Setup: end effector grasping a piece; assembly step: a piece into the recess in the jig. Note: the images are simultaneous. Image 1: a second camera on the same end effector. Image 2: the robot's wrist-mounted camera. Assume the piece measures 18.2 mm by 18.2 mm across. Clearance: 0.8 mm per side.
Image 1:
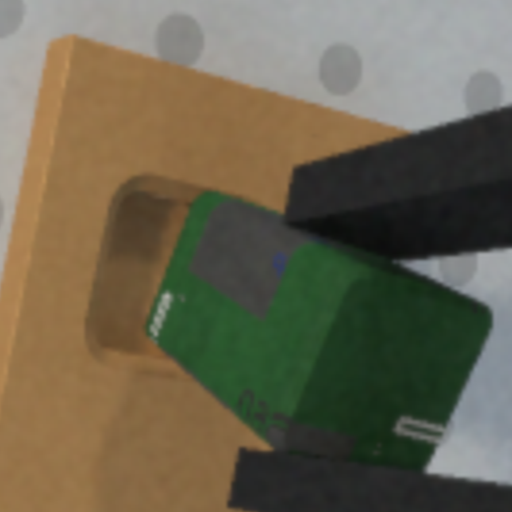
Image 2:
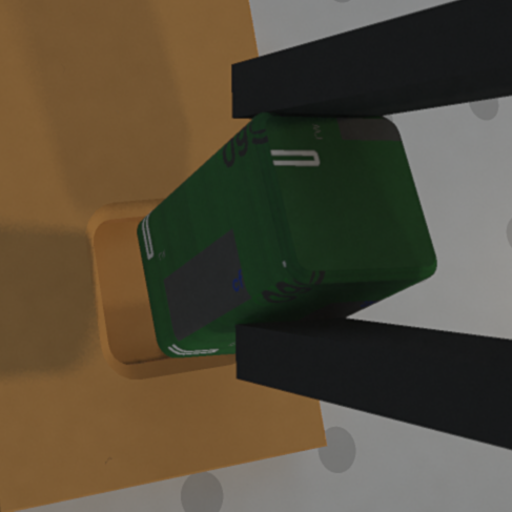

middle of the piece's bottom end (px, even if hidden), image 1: (233, 281)
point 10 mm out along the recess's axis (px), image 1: (225, 291)
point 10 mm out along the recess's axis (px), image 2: (209, 275)
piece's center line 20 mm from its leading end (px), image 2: (292, 229)
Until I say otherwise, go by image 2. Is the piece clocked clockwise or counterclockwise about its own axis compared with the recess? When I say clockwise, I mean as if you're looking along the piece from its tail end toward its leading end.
clockwise
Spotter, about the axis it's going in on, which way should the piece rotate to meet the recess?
Counterclockwise
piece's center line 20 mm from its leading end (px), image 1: (325, 341)
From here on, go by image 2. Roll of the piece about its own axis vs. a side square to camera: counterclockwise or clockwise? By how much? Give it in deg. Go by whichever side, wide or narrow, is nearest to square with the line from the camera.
27° clockwise
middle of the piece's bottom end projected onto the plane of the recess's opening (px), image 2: (170, 294)
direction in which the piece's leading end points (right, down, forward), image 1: [-0.30, -0.34, 0.89]
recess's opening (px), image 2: (172, 284)
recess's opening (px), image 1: (185, 283)
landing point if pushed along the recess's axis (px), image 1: (191, 273)
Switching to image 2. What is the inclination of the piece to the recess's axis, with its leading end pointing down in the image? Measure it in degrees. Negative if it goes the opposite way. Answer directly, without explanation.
+12
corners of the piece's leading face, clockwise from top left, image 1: (199, 194), (318, 233), (265, 361), (146, 330)
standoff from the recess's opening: 10.2 mm
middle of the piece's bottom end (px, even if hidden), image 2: (208, 286)
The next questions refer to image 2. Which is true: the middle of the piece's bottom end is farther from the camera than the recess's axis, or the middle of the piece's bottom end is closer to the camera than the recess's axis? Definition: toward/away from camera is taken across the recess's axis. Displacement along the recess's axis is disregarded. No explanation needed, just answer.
closer
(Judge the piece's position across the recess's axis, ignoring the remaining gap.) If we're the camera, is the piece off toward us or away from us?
toward us
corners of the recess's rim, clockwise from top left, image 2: (96, 218), (223, 207), (246, 347), (118, 367)
